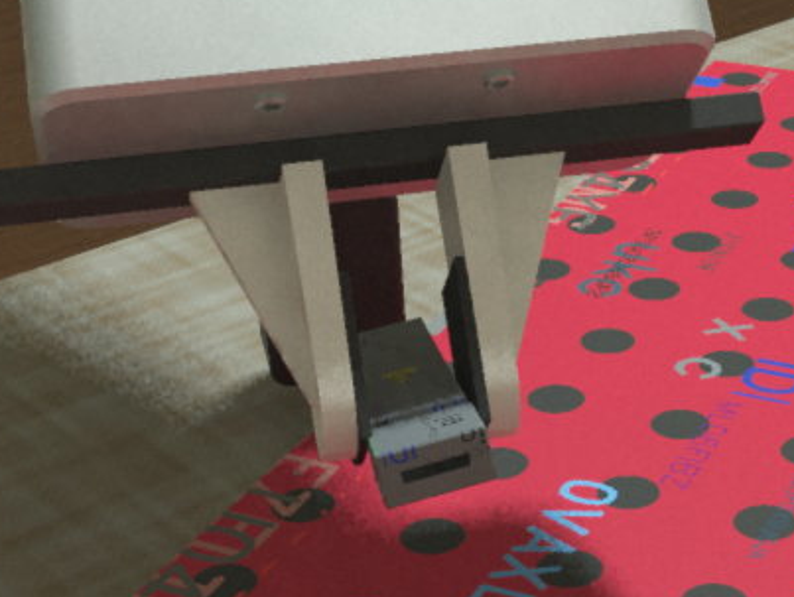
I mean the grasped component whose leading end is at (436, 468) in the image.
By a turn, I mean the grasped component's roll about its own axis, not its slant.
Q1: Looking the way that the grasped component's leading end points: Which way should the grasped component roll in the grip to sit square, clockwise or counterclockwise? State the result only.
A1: Counterclockwise
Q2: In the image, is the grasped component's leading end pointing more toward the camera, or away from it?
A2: Toward
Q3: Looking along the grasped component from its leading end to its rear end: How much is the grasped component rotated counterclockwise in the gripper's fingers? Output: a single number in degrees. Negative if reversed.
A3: 8
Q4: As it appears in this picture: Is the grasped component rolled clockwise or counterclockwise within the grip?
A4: Counterclockwise
